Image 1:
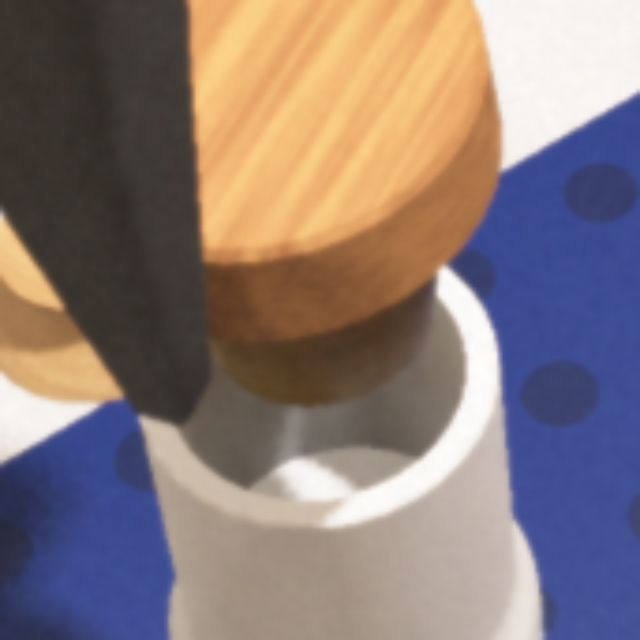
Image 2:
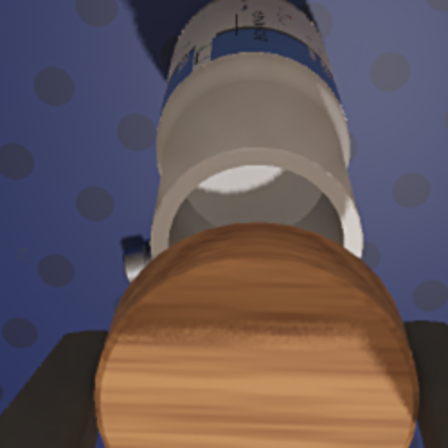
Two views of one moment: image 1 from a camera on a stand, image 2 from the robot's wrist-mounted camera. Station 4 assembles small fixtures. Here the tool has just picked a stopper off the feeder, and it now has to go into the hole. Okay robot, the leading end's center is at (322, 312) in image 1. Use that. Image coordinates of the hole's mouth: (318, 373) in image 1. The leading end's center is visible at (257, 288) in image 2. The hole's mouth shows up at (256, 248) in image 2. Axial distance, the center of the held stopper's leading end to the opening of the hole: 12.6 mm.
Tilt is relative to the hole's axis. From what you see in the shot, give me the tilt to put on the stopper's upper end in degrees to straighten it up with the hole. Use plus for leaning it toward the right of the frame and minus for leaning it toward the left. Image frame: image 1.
4°

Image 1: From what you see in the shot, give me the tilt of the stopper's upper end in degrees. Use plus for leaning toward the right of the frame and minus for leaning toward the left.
-4°

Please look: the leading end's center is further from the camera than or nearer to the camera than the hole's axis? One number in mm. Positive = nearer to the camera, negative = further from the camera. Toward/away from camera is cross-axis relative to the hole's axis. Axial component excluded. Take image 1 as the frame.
1.0
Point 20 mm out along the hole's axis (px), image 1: (301, 267)
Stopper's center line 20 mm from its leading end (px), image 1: (292, 200)
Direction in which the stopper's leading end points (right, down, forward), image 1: [0.05, 0.65, 0.76]
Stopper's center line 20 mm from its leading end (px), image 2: (257, 340)
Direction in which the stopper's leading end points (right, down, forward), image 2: [0.01, -0.42, 0.91]
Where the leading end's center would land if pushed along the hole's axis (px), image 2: (256, 256)
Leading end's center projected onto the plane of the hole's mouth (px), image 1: (332, 378)
